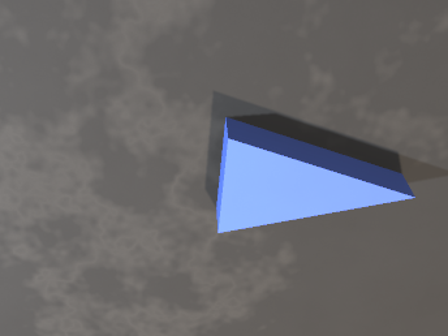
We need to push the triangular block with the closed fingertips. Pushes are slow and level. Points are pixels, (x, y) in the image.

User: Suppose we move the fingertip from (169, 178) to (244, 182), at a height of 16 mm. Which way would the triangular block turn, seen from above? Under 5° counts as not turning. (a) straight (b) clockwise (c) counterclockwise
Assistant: a
